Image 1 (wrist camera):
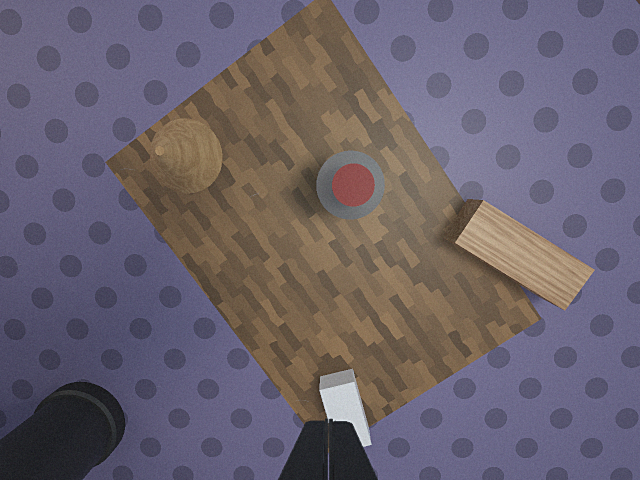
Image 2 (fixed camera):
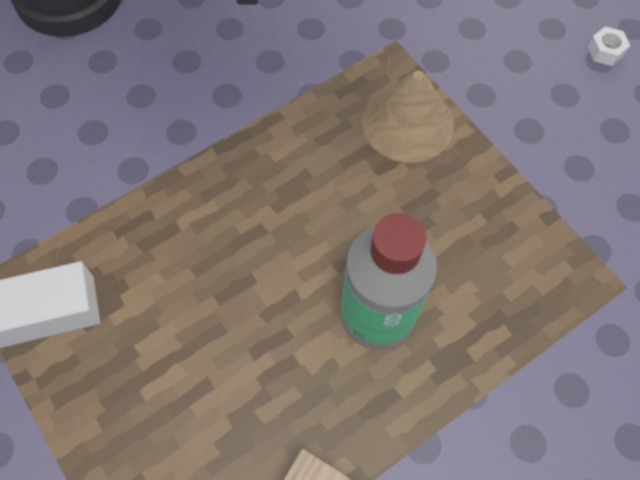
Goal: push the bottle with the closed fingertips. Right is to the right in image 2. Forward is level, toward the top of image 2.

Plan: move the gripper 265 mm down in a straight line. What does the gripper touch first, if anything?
The bottle
